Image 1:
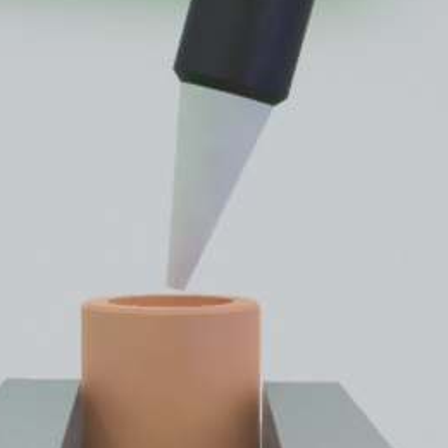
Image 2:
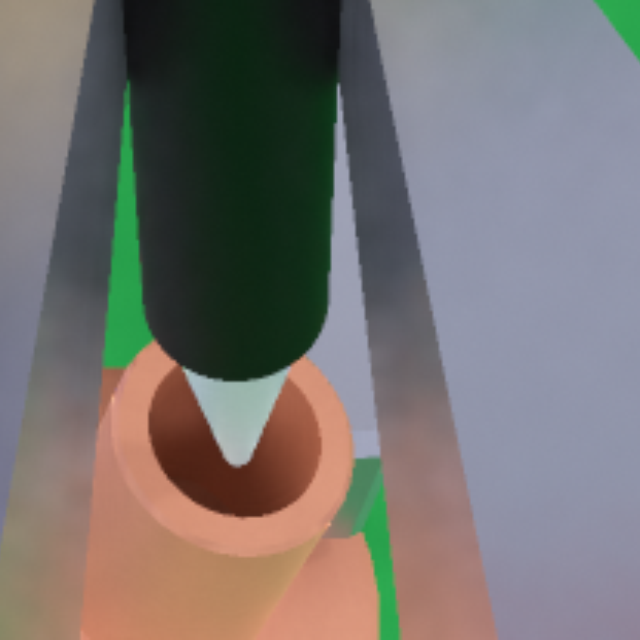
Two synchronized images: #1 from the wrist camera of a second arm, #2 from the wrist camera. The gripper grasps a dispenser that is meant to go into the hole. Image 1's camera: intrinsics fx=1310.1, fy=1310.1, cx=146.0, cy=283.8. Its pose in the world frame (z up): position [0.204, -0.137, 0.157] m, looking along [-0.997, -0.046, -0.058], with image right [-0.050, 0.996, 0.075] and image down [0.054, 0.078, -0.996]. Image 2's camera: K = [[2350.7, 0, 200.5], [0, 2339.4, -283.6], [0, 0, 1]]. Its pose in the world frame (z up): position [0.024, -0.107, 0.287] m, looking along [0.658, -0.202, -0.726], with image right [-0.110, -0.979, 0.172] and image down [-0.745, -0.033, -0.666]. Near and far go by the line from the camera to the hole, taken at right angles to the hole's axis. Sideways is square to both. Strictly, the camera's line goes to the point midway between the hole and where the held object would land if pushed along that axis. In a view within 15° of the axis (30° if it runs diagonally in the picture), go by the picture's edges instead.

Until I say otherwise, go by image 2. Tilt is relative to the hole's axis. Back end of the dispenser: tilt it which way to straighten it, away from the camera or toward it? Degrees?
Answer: Away from the camera, 7°
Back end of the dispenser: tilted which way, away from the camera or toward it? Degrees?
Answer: Toward the camera, 7°
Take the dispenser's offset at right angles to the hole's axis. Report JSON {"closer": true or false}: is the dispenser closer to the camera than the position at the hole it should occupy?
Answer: {"closer": true}
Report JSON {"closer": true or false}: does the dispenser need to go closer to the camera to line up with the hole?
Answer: {"closer": false}
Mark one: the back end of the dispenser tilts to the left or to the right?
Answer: left
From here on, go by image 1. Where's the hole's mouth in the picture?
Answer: (170, 300)
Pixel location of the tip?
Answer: (175, 288)
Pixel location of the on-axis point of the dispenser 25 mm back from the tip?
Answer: (248, 15)
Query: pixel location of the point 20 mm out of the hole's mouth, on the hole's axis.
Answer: (170, 73)
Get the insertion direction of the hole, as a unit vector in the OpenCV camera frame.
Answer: [0.00, 1.00, 0.08]
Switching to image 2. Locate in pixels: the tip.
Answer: (237, 453)
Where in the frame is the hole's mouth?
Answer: (235, 432)
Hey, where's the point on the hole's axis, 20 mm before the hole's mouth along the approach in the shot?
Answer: (324, 270)
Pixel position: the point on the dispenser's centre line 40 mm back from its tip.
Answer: (232, 79)
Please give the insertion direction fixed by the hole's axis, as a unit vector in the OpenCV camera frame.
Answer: [-0.25, 0.68, 0.69]
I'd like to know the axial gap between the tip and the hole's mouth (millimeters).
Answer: 1.0 mm
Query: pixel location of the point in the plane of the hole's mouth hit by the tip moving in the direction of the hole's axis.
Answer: (233, 460)
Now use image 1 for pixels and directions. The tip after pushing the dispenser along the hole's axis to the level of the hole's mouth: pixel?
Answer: (175, 299)
